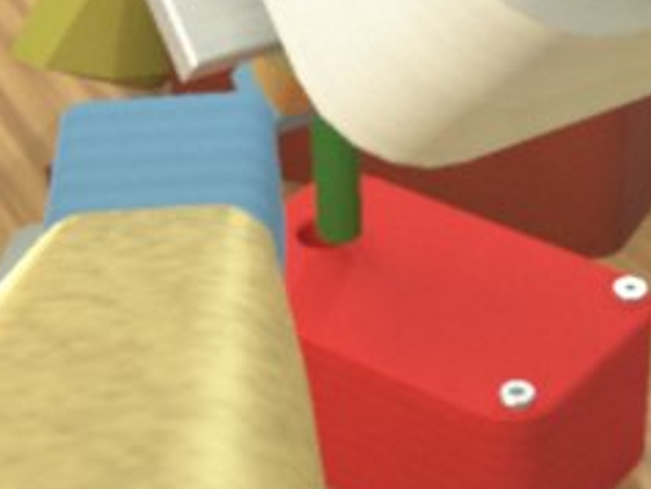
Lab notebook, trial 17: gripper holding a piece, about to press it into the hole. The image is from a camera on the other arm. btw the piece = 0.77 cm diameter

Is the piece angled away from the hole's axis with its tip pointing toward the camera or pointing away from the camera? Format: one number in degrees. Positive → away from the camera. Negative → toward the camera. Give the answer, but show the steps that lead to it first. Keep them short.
If it were straight, the piece would be seen about 56° from end-on
It's seen about 54° from end-on
Its upper end leans 56 - 54 = 2° toward the camera, so its tip points away from the camera
Final answer: 2
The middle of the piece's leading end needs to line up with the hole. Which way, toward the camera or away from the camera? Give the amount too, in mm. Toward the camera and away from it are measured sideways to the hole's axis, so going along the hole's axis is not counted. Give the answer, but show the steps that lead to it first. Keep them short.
Tip at x=340, y=235, hole at x=323, y=231
Gap along the axis ≈ 2.0 mm
Pushed straight in, it lands at x=340, y=245
Its miss has a component of 14.0 px toward the camera
Scale that way ≈ 3.35 px/mm
Offset = 14.0 / 3.35 = 4.2 mm
Final answer: 4.2 mm away
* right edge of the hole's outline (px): x=351, y=230
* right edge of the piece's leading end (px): x=357, y=234
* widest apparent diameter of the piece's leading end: 34 px
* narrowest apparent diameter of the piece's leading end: 20 px
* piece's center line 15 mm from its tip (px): x=336, y=159
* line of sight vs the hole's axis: 56 deg
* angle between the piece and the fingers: 43 deg
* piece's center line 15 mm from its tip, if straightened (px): x=336, y=157
